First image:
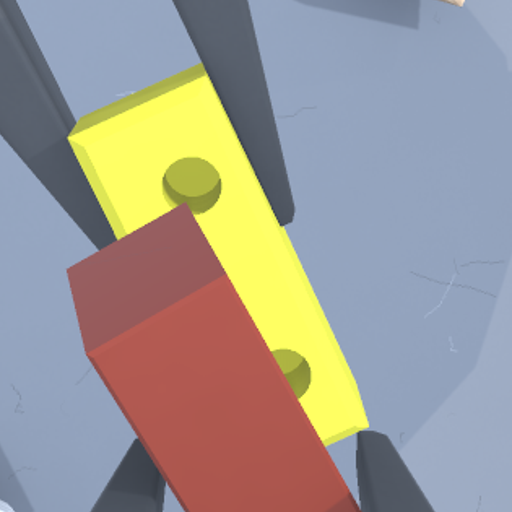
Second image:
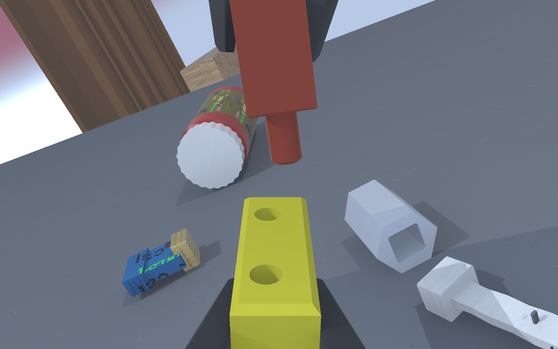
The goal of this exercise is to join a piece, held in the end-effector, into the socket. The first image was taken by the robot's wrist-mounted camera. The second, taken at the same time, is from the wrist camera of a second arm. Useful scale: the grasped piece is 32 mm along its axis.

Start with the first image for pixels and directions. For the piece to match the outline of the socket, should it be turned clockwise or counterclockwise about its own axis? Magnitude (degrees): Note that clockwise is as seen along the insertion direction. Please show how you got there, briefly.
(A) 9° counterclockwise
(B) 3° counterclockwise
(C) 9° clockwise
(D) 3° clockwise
Across its leading end, its midline runs from (186, 382) to (235, 353)
Matched to the socket, that would run from (185, 380) to (236, 354)
So it's rolled about 3° counterclockwise
Answer: D
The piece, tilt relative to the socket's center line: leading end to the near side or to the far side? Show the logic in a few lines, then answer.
Leading end at (211, 367)
30 mm back along its center line: (274, 507)
If it were straight, that would be at (210, 489)
The difference has a component of 24.7 px to the far side
At about 10.95 px/mm, that's 24.7 / 10.95 = 2.3 mm
Its tail end leans asin(2.3 / 30) = 4° that way, so its leading end points to the near side
Answer: Near side
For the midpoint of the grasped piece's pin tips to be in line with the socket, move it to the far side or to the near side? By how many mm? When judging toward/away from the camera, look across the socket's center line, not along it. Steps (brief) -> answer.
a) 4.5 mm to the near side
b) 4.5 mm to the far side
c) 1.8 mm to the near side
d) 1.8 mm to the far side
The first image: leading end at (211, 367), socket at (237, 282)
The second image: leading end at (282, 146), socket at (266, 241)
Let g be the gap along the axis, d the offset away from the first image's camera, and s the offset to the right in the first image
s ≈ -3.4 mm
In the first image it looks 8.8 mm out along the axis: 0.28 g + 0.96 d + 0.03 s = 8.8
In the second image it looks 21.6 mm out along the axis: 0.84 g + 0.49 d + 0.22 s = 21.6
Solving: g = 25.5 mm, d = 1.8 mm
Answer: c
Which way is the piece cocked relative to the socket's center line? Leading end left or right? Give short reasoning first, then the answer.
Leading end at (211, 367)
30 mm back along its center line: (274, 507)
If it were straight, that would be at (210, 489)
The difference has a component of 62.9 px right
At about 11.76 px/mm, that's 62.9 / 11.76 = 5.3 mm
Its tail end leans asin(5.3 / 30) = 10° that way, so its leading end points left
Answer: Left
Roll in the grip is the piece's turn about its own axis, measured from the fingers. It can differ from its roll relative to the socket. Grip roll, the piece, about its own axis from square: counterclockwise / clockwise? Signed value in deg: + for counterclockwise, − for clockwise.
27
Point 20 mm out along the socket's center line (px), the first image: (241, 333)
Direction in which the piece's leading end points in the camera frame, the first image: [-0.26, -0.25, 0.93]
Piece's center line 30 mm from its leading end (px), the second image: (264, 9)
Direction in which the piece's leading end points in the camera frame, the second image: [0.13, 0.95, 0.28]
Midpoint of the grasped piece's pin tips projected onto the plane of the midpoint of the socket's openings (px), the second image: (282, 240)
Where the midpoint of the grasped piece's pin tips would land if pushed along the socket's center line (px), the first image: (211, 298)
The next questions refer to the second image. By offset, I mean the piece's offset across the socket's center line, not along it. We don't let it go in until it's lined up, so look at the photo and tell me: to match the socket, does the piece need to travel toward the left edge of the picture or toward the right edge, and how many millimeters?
Toward the left edge, 3.8 mm
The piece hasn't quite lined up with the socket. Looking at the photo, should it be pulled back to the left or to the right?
It should be pulled back to the left.
